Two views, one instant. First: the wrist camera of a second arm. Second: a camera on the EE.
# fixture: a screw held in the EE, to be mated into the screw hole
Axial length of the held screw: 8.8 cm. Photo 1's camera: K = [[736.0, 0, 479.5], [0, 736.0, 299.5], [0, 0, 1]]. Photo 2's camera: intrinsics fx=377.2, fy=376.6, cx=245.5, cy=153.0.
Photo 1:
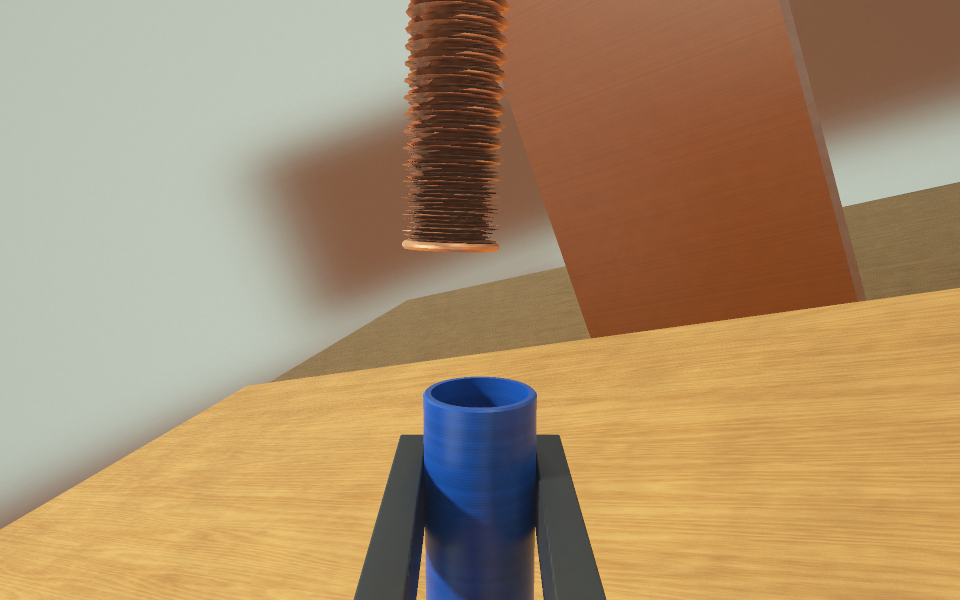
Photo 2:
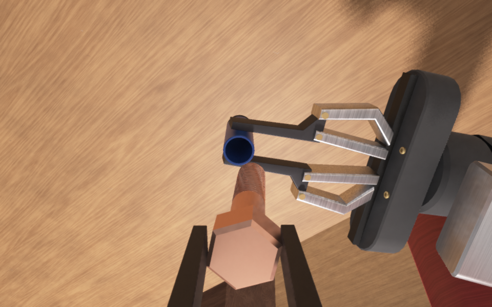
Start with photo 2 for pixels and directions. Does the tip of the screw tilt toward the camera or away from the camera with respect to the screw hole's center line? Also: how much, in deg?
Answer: 3° away

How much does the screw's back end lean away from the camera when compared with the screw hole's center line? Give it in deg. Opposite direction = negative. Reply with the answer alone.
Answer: -3

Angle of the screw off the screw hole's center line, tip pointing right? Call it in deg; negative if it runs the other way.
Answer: 3

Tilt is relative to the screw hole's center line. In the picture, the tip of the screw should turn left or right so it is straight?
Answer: left

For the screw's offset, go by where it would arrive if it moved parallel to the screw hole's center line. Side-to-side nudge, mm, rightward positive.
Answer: -7.3 mm

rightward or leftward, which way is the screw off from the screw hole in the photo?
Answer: rightward

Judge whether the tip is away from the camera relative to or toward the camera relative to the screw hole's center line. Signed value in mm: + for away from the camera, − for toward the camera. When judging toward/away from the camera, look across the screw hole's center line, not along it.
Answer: 6.4
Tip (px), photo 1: (450, 249)
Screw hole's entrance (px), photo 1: (479, 391)
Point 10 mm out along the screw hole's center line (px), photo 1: (479, 336)
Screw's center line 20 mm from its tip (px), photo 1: (454, 120)
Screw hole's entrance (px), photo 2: (238, 150)
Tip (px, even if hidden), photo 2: (251, 175)
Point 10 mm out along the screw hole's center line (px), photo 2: (238, 155)
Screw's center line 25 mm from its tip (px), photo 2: (249, 191)
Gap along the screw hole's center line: 26.0 mm
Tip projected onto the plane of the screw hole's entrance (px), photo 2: (250, 159)
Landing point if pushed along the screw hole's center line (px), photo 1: (451, 407)

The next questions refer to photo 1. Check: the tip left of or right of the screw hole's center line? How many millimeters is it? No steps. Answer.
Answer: 4.8 mm left
